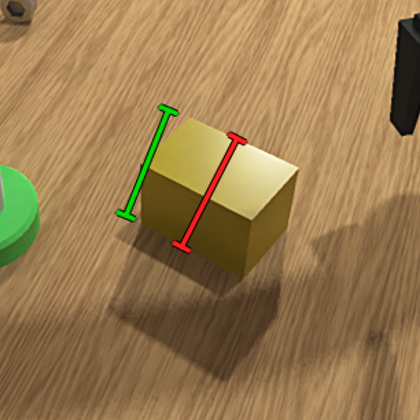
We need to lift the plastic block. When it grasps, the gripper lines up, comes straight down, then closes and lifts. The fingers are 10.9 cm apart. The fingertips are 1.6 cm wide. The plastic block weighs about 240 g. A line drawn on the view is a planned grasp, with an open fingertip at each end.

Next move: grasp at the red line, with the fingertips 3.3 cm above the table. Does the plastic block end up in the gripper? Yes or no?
Yes
